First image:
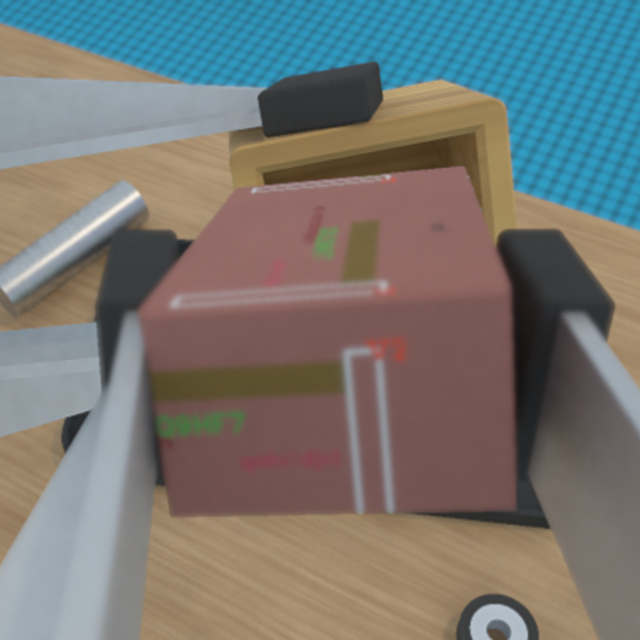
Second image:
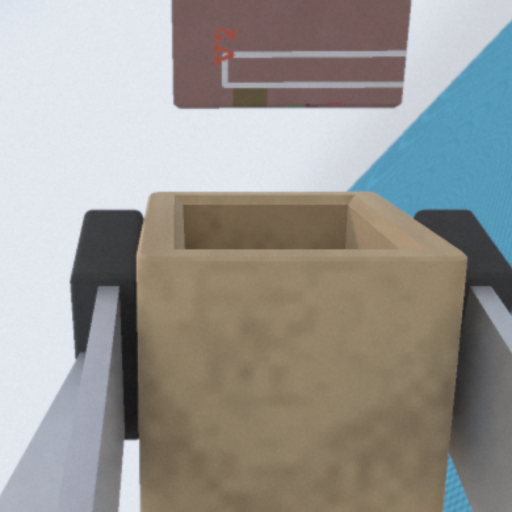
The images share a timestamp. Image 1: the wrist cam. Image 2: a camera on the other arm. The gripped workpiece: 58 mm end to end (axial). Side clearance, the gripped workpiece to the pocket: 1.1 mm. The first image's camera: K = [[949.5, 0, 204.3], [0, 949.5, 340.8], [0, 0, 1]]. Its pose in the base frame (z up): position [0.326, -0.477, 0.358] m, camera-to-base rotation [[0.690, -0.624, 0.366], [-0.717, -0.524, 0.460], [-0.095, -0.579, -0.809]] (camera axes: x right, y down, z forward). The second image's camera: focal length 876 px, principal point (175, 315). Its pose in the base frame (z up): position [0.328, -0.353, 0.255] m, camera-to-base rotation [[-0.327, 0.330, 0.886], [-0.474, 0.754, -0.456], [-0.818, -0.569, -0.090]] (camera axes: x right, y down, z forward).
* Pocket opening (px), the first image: (378, 224)
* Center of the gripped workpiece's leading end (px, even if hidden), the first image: (353, 248)
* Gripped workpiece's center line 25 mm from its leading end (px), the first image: (344, 300)
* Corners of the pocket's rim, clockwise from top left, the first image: (262, 174), (477, 132), (491, 272), (286, 309)
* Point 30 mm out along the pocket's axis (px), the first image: (413, 273)
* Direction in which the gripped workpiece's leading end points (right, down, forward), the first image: [0.19, -0.34, 0.92]
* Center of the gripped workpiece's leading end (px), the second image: (278, 76)
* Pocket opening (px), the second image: (279, 217)
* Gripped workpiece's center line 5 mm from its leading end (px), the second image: (280, 28)
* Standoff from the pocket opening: 16.7 mm
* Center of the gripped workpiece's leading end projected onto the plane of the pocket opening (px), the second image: (273, 227)
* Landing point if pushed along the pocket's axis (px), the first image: (340, 223)
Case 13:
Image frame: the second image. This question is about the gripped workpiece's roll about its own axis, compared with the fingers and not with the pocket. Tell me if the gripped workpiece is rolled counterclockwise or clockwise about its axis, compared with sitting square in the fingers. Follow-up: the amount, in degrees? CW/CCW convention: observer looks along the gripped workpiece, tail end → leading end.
Counterclockwise, 7.2°
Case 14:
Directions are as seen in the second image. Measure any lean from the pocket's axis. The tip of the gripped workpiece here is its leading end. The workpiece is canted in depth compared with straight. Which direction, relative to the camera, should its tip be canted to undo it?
Toward the camera
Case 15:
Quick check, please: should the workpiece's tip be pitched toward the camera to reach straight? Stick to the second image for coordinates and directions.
Yes
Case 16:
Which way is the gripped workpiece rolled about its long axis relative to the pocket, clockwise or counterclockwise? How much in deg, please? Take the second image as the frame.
Clockwise, 3.6°
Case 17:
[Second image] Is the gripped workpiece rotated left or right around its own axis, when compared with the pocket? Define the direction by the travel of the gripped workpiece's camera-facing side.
Left
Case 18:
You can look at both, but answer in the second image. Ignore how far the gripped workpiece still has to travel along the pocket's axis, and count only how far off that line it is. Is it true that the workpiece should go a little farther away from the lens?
Yes
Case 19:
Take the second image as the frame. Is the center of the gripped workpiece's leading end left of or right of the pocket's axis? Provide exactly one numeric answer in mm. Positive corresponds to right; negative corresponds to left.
-0.6
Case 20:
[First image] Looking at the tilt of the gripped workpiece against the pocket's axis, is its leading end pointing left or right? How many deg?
Right, 9.6°
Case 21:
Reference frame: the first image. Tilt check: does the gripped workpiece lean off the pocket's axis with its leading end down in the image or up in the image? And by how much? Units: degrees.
Up, 0.9°
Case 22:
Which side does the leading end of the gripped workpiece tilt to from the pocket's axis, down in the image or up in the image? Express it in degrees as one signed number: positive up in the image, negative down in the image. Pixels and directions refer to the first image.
0.9
